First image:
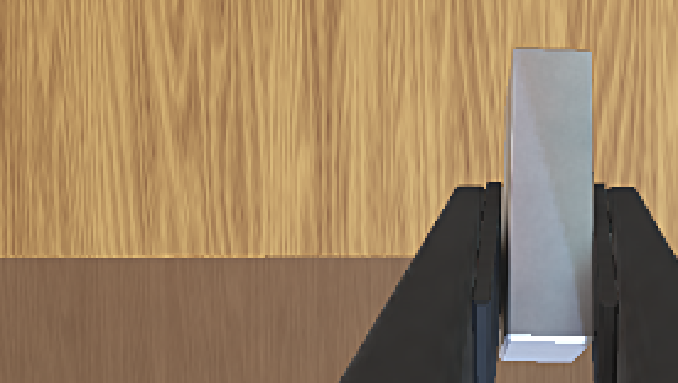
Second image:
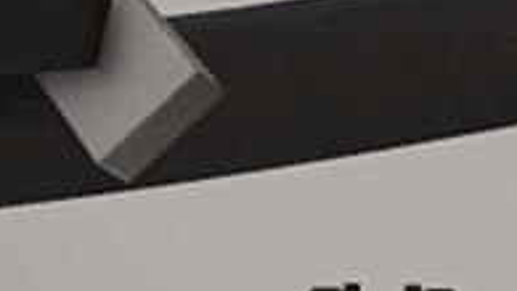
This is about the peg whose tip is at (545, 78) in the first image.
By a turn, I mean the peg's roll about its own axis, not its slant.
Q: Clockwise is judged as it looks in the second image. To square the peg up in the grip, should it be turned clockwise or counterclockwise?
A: clockwise
